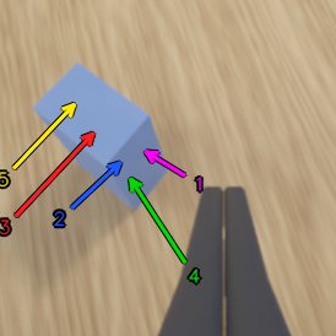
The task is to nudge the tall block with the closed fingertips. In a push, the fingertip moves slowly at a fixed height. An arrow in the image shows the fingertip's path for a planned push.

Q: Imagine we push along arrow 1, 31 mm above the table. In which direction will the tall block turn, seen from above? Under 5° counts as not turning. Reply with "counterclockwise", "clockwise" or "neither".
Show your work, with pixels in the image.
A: The push goes from [184, 175] to [146, 152].
In the image, it goes mostly left.
The center of mass is at [109, 143]. Projected to the push's height, it's at [113, 151].
The push's line passes above the center of mass.
Pushing left, above the center of mass, turns it counterclockwise.
Answer: counterclockwise
